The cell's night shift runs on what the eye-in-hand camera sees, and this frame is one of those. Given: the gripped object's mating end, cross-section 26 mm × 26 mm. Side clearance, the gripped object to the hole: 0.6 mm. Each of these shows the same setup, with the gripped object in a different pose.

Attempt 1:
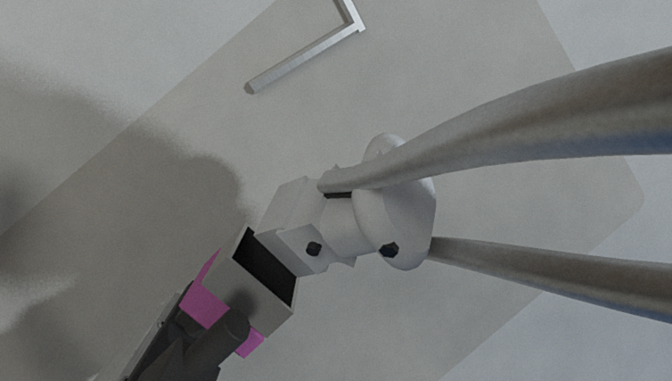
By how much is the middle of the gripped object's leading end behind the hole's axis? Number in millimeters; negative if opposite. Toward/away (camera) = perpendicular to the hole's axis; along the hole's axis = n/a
13

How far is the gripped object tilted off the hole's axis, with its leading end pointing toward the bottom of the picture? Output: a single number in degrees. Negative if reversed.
-20

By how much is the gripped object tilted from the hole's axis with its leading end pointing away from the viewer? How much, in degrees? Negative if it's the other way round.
25

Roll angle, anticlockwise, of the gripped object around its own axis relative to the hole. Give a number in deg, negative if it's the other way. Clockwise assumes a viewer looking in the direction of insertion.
11

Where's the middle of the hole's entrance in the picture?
[267, 264]

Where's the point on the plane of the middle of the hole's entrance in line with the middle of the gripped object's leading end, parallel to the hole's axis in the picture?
[271, 246]

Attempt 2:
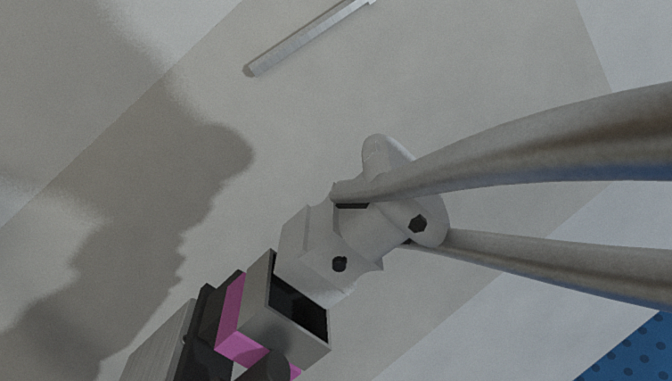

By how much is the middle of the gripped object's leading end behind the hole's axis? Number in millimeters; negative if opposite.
11

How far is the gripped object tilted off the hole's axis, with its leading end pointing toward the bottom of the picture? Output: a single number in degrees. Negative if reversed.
-2

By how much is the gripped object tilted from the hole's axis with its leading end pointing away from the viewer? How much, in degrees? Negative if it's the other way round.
5

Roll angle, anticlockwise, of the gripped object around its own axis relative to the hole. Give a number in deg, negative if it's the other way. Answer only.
-1

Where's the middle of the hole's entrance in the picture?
[299, 296]

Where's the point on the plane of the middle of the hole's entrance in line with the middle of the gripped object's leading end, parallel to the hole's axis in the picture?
[297, 270]

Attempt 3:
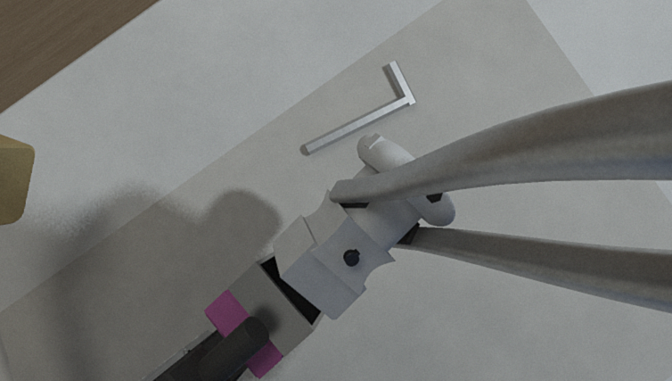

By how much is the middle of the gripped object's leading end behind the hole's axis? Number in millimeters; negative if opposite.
-6

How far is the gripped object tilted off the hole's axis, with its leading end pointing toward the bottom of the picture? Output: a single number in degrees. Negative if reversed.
3

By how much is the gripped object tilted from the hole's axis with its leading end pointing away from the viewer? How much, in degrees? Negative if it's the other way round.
-6

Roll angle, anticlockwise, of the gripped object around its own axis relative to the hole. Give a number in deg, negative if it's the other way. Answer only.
27

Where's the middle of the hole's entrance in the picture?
[295, 285]

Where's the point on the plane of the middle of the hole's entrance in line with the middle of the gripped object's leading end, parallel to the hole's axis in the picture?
[291, 289]

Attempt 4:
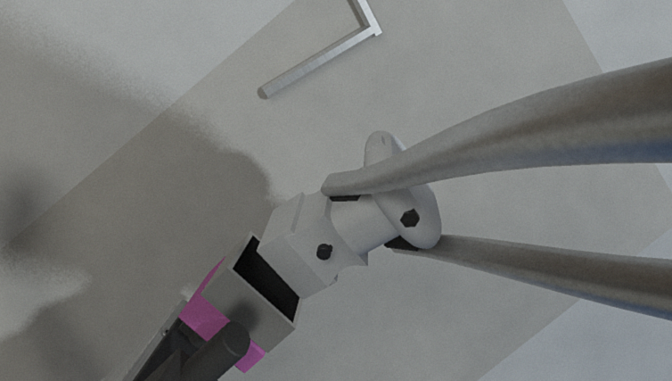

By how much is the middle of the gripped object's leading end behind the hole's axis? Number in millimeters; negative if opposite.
10

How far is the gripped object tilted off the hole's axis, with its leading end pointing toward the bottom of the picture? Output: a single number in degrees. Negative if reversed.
-12

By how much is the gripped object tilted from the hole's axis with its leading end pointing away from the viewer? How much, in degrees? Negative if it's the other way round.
5

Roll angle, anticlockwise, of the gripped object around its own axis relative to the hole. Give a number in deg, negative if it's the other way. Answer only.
7

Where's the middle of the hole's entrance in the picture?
[271, 275]

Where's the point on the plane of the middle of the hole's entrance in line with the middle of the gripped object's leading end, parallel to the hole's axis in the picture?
[277, 262]

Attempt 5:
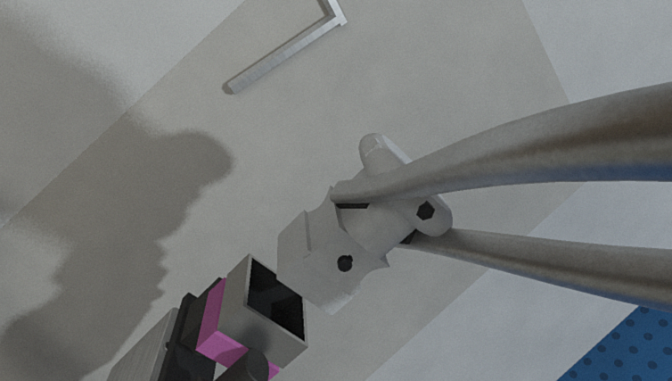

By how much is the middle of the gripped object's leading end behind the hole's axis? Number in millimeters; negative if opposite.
0

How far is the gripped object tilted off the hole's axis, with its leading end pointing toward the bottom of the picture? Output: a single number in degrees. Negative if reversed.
0

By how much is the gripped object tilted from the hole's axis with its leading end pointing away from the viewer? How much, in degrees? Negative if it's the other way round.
0

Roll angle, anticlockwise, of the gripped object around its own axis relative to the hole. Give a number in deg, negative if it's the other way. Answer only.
0

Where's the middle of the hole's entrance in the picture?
[277, 297]

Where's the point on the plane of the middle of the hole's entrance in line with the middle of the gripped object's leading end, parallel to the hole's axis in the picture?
[277, 297]
